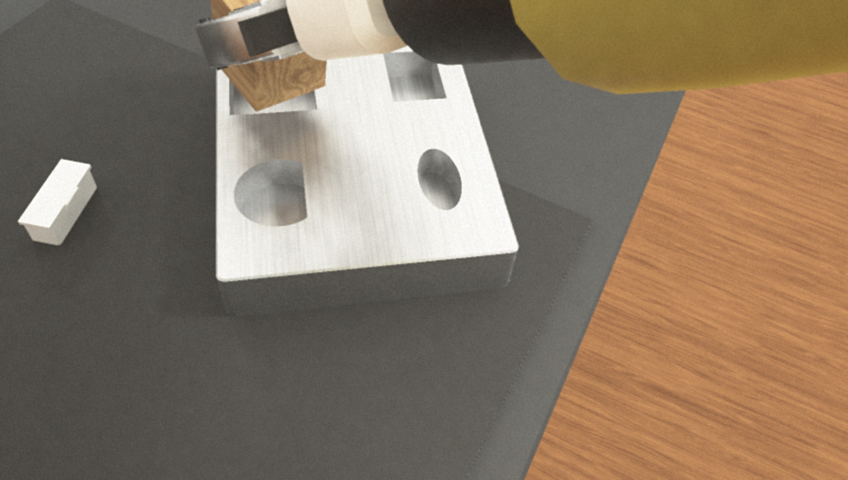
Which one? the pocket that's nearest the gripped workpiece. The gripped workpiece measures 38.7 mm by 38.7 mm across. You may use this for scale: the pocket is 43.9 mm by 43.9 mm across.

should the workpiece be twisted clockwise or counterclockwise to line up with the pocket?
clockwise

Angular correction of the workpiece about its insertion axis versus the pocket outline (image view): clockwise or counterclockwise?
clockwise

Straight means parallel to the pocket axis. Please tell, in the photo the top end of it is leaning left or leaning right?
right

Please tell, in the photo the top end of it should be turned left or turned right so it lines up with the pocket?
left

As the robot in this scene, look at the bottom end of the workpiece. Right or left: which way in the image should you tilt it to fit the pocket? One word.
right

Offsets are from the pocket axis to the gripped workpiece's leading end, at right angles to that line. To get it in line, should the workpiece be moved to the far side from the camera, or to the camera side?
To the far side from the camera, 13 mm.

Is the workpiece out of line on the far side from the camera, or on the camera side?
On the camera side, 13 mm.

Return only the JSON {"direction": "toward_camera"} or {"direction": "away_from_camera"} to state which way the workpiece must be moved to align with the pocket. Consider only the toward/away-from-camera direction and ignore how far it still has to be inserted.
{"direction": "away_from_camera"}

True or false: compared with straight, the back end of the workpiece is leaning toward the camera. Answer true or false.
true
